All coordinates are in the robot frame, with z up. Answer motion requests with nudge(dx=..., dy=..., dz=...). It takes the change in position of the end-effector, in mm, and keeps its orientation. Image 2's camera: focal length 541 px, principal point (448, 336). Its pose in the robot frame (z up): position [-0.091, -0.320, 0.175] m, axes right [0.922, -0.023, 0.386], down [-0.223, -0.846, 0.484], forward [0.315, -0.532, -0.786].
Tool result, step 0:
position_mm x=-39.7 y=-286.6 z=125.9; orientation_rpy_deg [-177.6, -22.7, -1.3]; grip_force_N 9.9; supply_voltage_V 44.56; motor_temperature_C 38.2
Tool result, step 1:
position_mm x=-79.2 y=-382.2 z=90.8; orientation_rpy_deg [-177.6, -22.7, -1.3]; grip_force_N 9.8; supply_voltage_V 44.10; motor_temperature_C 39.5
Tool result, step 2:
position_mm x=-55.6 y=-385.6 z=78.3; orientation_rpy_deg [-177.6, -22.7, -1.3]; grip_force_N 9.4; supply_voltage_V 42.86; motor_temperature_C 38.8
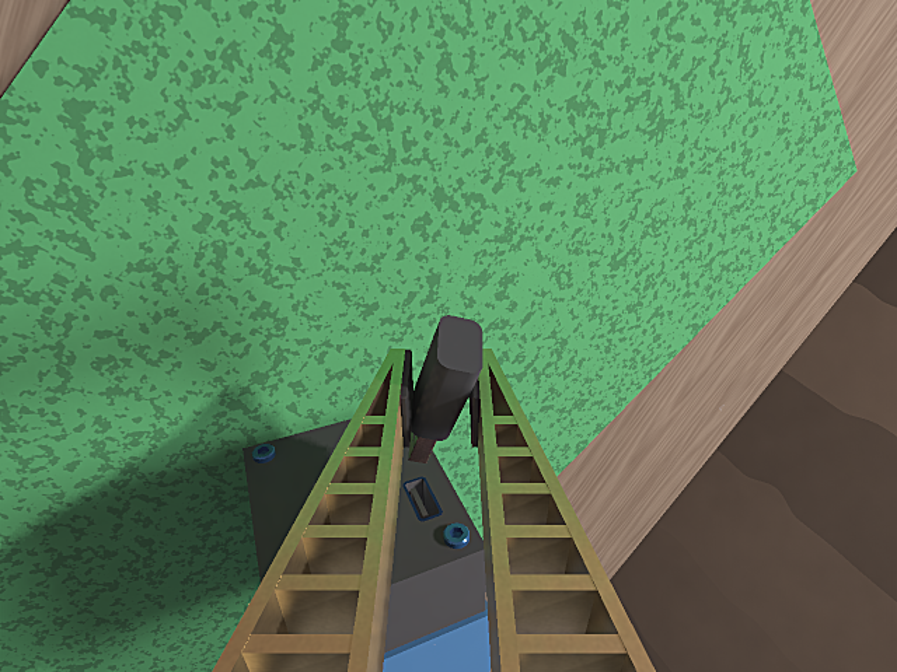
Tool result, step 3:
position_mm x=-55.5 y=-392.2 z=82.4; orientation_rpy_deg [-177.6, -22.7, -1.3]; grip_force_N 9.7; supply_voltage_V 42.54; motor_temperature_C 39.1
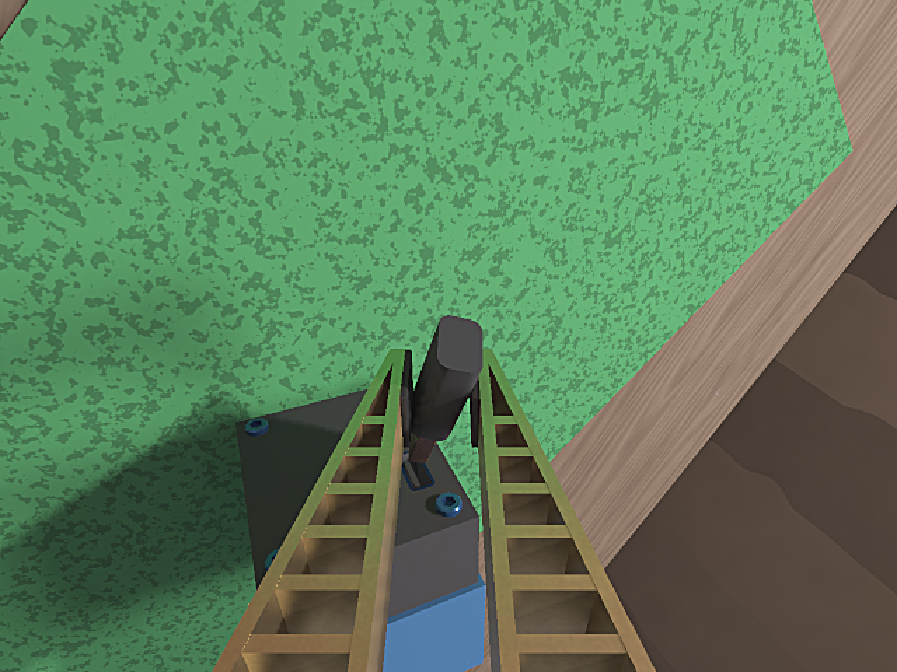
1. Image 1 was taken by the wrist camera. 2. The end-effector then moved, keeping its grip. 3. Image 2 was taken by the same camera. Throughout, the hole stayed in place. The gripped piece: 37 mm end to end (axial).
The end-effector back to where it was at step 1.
nudge(dx=-23.7, dy=10.0, dz=8.4)

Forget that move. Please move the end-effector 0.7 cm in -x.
nudge(dx=-7.0, dy=0.0, dz=0.0)
